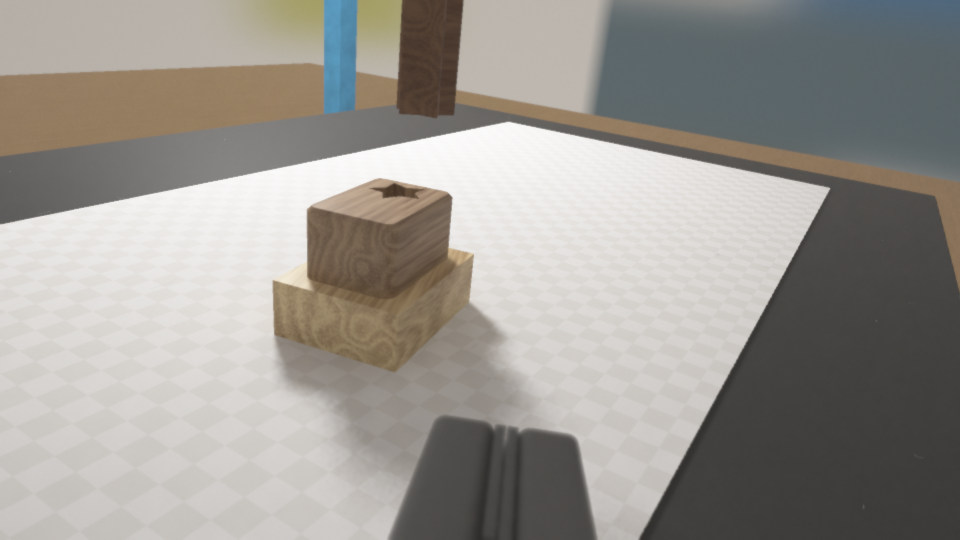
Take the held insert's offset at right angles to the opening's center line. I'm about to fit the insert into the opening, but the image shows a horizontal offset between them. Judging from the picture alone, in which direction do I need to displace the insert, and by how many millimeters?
Left, 8.7 mm.
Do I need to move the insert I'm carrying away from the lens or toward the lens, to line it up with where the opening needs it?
I need to move it away from the lens.
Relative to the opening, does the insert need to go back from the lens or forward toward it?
Back from the lens, 4.8 mm.
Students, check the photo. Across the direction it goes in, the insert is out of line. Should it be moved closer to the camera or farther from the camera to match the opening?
Farther
